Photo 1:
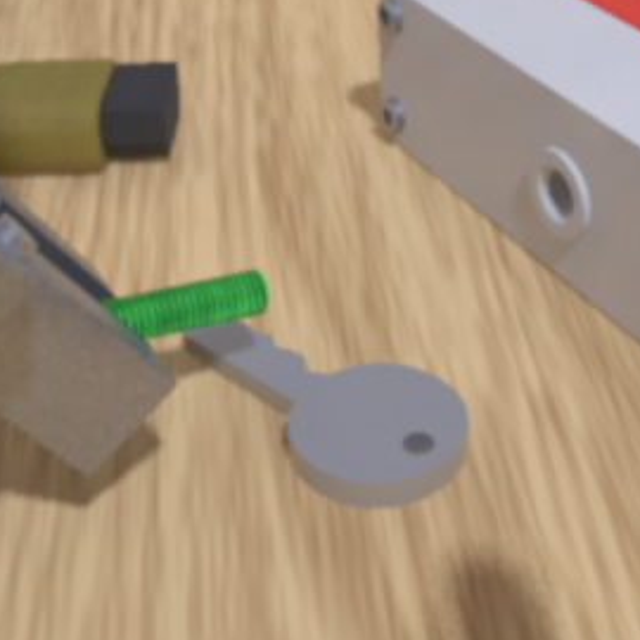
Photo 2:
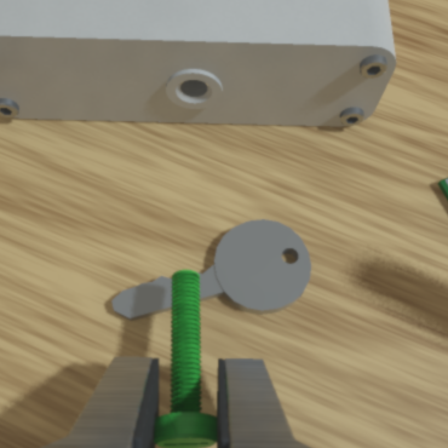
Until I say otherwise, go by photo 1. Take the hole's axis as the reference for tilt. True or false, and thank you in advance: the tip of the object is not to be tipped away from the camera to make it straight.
True

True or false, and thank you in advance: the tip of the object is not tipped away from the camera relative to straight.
False

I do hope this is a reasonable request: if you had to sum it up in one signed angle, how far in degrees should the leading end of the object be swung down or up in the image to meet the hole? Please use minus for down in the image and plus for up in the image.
+6°

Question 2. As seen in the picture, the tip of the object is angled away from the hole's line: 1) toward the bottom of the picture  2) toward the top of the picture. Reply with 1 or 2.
1

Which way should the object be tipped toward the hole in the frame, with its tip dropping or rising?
rising

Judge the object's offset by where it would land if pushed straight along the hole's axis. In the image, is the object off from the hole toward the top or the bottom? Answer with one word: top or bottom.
top
